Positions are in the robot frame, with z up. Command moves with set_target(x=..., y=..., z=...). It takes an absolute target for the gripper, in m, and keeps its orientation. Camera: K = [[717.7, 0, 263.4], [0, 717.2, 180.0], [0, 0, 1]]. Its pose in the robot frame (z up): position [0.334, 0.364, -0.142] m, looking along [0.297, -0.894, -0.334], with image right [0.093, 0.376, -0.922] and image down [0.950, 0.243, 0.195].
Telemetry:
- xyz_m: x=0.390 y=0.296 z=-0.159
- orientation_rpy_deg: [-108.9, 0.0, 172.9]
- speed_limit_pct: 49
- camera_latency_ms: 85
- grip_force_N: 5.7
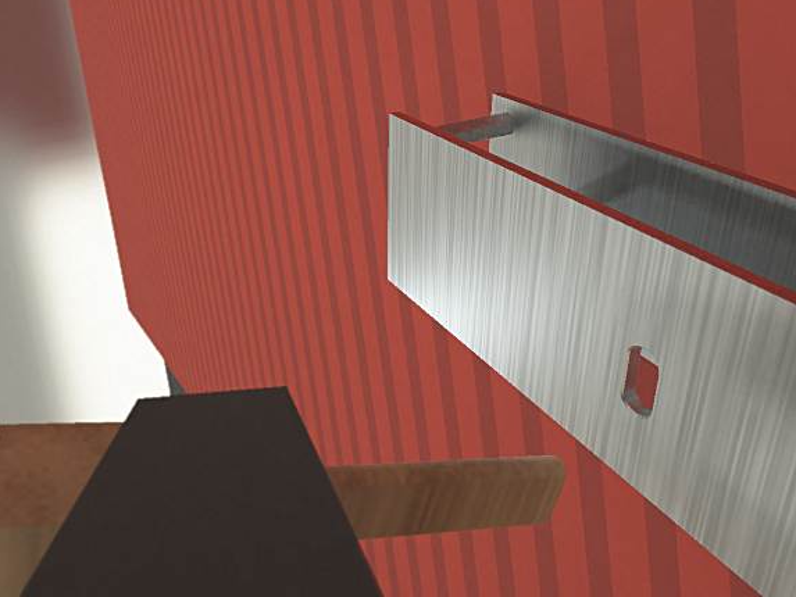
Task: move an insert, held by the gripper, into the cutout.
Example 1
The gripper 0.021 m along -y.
set_target(x=0.390, y=0.275, z=-0.159)
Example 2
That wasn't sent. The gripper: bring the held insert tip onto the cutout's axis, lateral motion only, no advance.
set_target(x=0.384, y=0.291, z=-0.159)
